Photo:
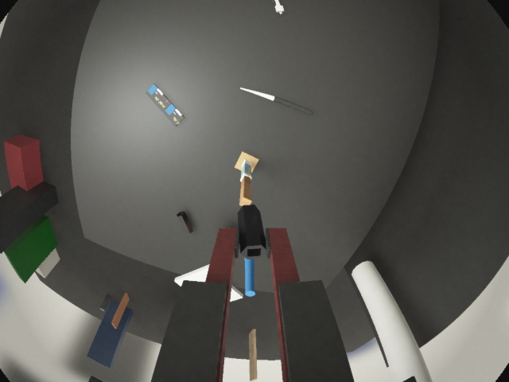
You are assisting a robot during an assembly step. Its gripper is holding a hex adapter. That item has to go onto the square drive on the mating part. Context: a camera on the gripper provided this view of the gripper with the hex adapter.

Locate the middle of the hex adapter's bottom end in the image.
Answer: [248, 212]
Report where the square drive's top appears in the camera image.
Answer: [245, 202]
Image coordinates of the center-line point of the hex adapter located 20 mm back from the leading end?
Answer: [250, 228]
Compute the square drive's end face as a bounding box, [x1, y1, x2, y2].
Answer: [239, 197, 251, 208]
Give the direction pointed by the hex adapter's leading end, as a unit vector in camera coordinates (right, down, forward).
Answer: [-0.10, -0.62, 0.78]
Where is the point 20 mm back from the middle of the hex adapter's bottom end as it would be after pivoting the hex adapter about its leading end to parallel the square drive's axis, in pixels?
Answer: [248, 225]
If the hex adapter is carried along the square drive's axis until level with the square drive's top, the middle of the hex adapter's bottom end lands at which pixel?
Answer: [248, 200]
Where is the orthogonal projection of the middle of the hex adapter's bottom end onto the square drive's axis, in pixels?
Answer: [245, 214]
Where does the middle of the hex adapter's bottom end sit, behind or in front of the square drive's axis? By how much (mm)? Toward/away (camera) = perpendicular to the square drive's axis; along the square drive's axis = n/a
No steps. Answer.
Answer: in front, 2.8 mm
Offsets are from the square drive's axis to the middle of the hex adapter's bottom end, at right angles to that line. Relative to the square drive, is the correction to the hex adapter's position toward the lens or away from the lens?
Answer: Away from the lens
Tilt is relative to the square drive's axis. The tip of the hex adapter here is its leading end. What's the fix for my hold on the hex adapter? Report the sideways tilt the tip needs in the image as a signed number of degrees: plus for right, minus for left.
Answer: 5°
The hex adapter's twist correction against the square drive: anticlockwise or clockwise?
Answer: The twist correction is clockwise.
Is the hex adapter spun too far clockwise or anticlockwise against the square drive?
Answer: anticlockwise
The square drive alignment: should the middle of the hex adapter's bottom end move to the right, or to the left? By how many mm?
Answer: left, 3.1 mm
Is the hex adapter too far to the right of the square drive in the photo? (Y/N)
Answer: Y
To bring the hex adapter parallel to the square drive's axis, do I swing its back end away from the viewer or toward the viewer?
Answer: toward
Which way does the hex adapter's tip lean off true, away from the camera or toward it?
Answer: Toward
